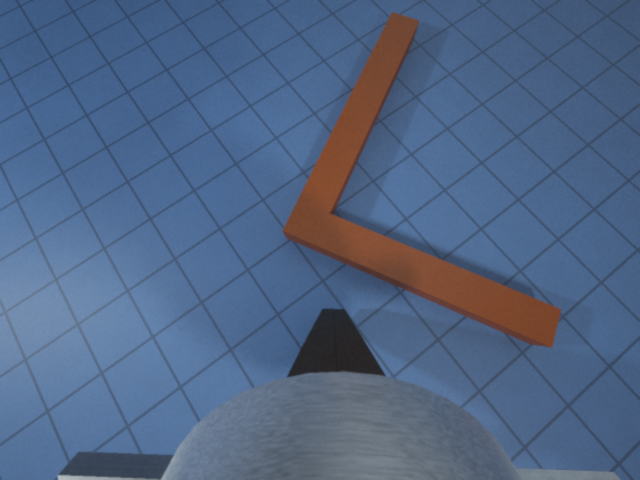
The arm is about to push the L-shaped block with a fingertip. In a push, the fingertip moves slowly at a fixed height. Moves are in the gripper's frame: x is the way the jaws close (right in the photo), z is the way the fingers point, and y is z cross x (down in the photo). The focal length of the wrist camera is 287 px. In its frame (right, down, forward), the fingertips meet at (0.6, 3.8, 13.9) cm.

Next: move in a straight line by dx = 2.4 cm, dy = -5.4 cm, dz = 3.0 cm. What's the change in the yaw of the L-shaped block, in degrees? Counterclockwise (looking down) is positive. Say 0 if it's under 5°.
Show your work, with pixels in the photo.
The push goes from (333, 317) to (379, 198).
In the photo, it goes mostly up.
The center of mass is at (384, 183).
The push's line passes through the center of mass.
Pushing up, through the center of mass, slides it with almost no turn.
Answer: 0
